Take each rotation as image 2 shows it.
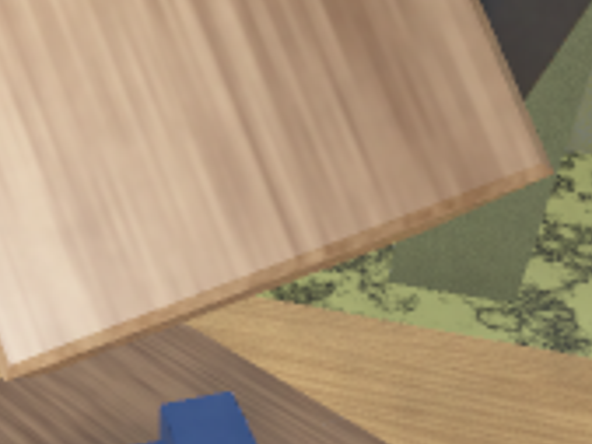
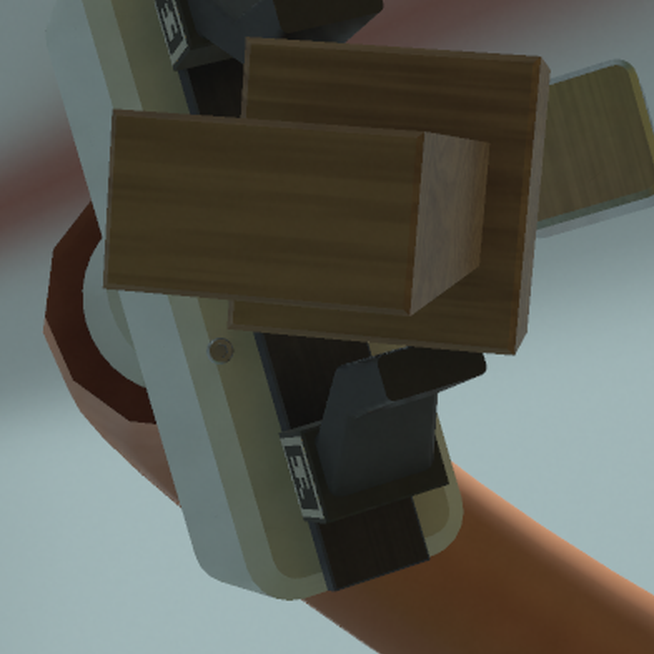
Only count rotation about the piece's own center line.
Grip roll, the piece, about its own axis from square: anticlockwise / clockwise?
clockwise

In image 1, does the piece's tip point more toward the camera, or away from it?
away
